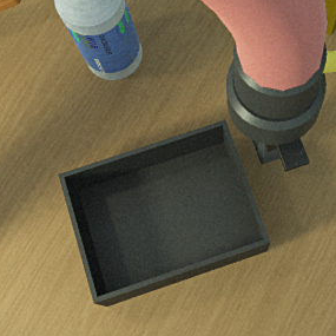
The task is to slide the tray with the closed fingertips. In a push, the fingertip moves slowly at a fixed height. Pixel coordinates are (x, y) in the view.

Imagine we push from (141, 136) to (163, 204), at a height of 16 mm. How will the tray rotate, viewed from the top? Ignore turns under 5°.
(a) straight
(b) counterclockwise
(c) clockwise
a
